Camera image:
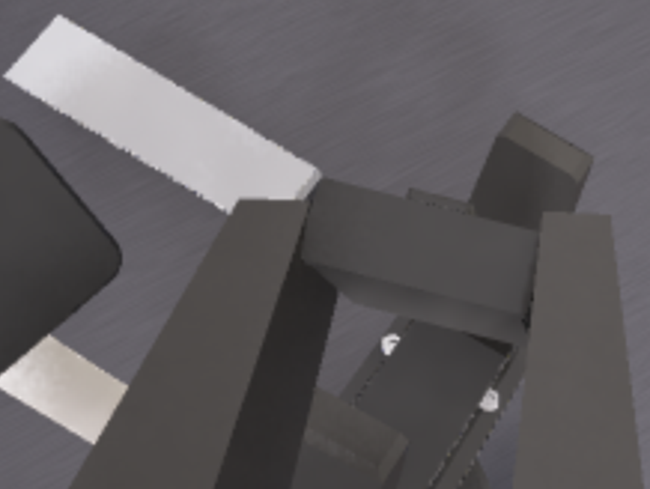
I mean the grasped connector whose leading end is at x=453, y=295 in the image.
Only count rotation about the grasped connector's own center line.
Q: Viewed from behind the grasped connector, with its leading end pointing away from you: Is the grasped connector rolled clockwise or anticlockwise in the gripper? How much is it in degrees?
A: Clockwise, 12°
